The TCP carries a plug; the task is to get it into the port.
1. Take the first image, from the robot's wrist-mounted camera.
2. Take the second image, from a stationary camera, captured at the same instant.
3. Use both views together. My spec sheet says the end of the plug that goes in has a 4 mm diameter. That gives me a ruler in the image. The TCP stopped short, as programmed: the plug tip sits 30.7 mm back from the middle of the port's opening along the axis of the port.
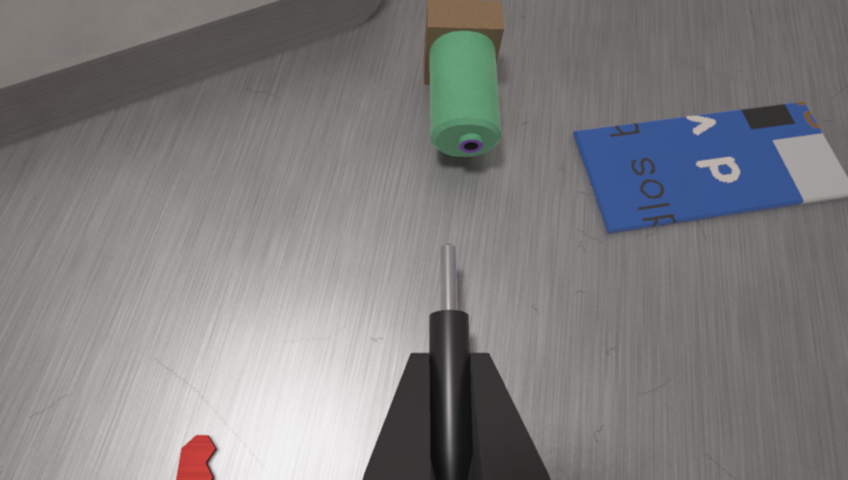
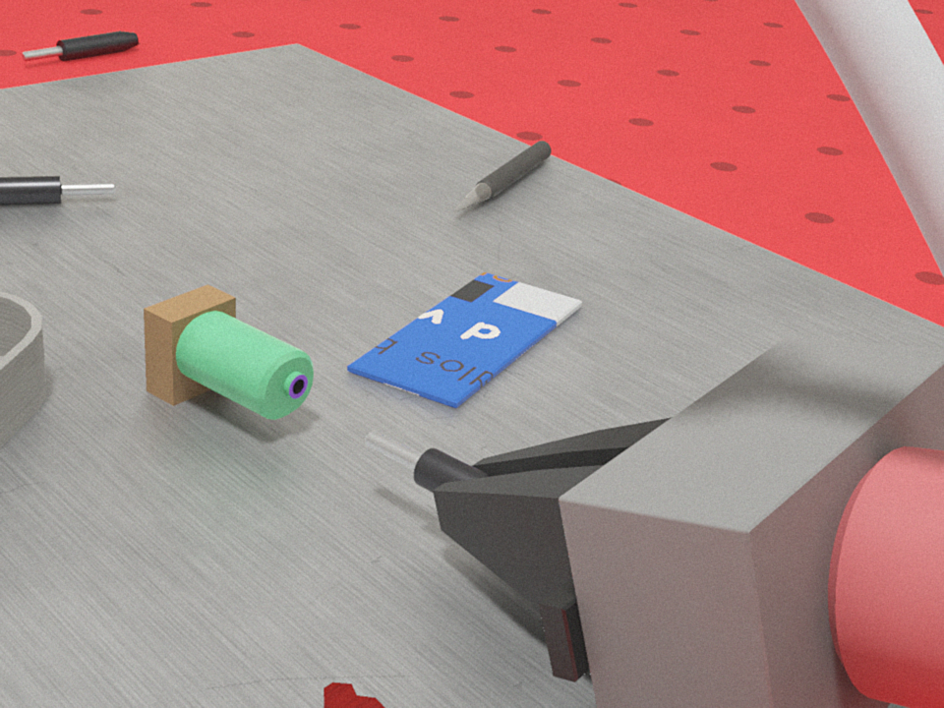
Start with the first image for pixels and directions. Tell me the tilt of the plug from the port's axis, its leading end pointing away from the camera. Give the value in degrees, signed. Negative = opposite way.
1
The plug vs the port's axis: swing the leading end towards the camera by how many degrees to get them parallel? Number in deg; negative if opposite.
1
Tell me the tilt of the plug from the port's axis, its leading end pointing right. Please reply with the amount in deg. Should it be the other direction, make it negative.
0
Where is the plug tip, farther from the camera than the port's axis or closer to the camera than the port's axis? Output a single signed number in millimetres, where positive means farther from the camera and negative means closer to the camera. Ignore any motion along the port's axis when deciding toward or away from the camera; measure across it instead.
-2.3
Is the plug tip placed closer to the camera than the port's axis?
Yes
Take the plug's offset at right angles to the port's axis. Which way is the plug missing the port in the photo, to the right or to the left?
It's missing it to the left.
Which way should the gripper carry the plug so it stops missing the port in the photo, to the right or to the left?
It should carry it to the right.
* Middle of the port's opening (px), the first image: [471, 146]
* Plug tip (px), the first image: [448, 245]
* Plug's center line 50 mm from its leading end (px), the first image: [451, 462]
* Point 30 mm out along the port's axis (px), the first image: [475, 246]
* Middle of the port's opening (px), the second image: [298, 386]
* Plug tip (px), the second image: [369, 437]
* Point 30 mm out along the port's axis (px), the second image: [387, 431]
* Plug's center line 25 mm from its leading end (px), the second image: [450, 478]
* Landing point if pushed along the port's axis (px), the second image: [277, 391]
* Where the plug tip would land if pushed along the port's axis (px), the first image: [445, 142]
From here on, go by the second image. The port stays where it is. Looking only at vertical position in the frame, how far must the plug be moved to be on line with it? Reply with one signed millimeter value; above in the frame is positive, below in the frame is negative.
+3.3 mm
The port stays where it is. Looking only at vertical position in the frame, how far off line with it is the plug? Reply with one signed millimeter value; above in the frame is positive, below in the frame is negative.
-3.3 mm
